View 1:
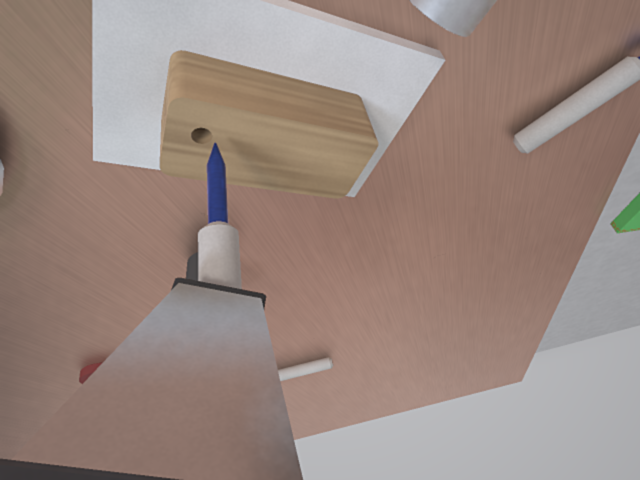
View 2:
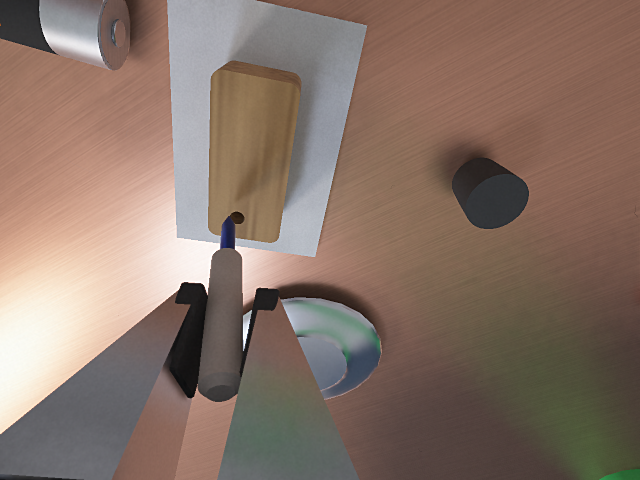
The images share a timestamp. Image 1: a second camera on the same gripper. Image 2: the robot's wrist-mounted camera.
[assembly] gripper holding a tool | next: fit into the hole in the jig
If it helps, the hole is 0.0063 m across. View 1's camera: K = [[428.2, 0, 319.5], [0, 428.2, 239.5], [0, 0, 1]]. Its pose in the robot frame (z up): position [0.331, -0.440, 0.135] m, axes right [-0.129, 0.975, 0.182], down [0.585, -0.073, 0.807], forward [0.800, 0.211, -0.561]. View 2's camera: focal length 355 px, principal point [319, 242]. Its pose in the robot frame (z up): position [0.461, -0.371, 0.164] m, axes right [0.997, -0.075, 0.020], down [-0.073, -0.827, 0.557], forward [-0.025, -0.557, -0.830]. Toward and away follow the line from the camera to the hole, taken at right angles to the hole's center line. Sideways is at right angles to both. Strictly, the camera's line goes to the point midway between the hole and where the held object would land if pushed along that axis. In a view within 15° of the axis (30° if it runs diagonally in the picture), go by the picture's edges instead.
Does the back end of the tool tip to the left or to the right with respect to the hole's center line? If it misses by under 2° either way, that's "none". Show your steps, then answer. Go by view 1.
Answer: Leading end at [215, 143]
30 mm back along its center line: [218, 233]
If it were straight, that would be at [220, 222]
The difference has a component of 2.3 px to the left
At about 3.92 px/mm, that's 2.3 / 3.92 = 0.6 mm
Its back end leans asin(0.6 / 30) = 1° that way, so its leading end points to the right
Answer: none
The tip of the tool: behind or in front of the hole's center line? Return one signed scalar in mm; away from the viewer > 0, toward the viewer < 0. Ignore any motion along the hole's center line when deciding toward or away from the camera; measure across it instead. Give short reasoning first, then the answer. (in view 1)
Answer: View 1: leading end at [215, 143], hole at [201, 135]
View 2: leading end at [229, 216], hole at [237, 218]
Let g be the gap along the axis, d the offset away from view 1's camera, and s the offset to the right in view 1
s ≈ 3.9 mm
In view 1 it looks 2.1 mm out along the axis: 0.65 g + 0.76 d - 0.02 s = 2.1
In view 2 it looks 0.5 mm out along the axis: 0.53 g - 0.36 d - 0.77 s = 0.5
Solving: g = 5.4 mm, d = -1.8 mm
Answer: -1.8
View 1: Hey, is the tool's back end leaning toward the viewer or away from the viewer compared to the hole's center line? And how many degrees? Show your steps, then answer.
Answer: If it were straight, the tool would be seen about 42° from end-on
It's seen about 51° from end-on
Its back end leans 51 - 42 = 9° away from the viewer, so its leading end points toward the viewer
Answer: Away, 9°
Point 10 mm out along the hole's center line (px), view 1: [202, 158]
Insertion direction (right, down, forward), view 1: [-0.18, -0.81, 0.56]
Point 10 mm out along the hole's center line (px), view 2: [232, 230]
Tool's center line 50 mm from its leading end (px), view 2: [225, 299]
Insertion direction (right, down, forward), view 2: [-0.02, -0.56, 0.83]
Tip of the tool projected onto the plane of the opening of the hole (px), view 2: [231, 210]
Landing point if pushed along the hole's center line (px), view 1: [214, 131]
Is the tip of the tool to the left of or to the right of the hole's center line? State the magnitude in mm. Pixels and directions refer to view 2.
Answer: Left, 3.3 mm
